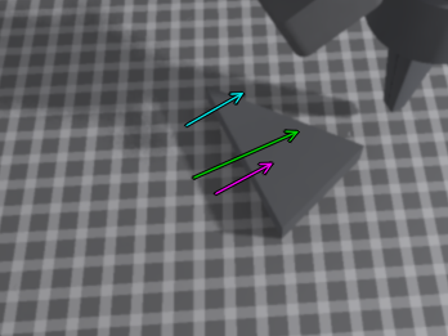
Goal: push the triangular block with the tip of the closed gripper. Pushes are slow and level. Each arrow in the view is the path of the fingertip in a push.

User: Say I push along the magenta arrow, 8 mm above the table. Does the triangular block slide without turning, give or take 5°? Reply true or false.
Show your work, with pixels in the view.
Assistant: The push goes from (215, 193) to (271, 163).
In the view, it goes mostly right.
The center of mass is at (282, 157).
The push's line passes through the center of mass.
Pushing right, through the center of mass, slides it with almost no turn.
Answer: true
